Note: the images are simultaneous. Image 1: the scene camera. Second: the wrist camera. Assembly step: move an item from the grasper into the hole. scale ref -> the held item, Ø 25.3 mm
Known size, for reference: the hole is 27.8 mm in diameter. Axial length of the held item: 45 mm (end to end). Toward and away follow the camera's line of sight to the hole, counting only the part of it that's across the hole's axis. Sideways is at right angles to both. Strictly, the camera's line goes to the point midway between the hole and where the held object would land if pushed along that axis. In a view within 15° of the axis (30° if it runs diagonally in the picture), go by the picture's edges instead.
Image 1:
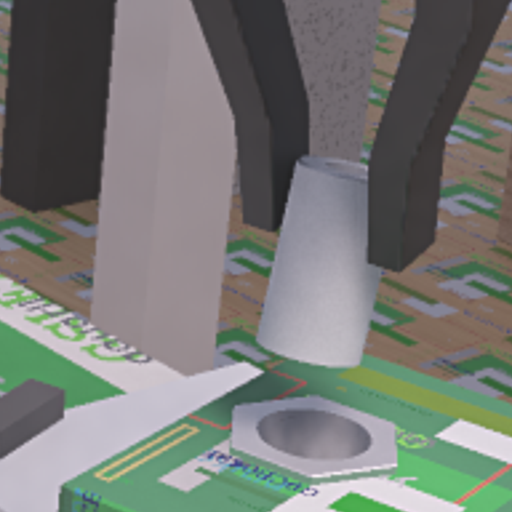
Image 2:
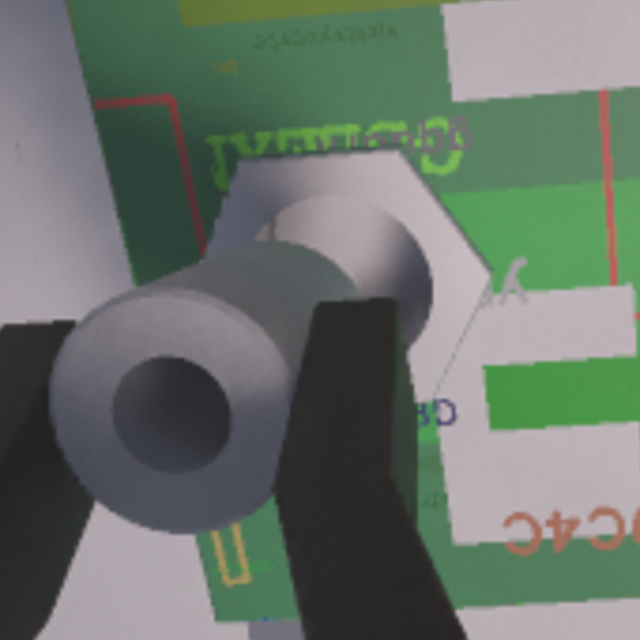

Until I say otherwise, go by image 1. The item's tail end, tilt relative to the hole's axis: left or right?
Right
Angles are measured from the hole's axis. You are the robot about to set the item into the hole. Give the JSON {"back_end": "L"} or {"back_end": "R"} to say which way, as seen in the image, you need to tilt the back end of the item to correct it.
{"back_end": "L"}
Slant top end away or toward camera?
toward
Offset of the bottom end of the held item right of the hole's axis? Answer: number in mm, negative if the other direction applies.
-3.9
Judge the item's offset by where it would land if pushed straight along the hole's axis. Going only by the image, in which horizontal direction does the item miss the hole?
Leftward
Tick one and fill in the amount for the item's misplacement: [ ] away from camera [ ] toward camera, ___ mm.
Away from camera, 3.4 mm
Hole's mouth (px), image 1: (314, 434)
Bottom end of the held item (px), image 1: (308, 350)
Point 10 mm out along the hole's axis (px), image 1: (318, 397)
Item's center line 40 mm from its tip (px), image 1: (345, 189)
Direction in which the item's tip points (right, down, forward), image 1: [-0.18, 0.95, 0.25]
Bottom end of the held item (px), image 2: (277, 335)
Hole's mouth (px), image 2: (339, 287)
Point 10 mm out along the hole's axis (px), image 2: (328, 312)
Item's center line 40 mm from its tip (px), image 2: (187, 403)
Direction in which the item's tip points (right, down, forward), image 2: [0.04, -0.26, 0.96]
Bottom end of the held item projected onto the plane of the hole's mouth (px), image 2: (304, 283)
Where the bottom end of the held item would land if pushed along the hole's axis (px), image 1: (298, 426)
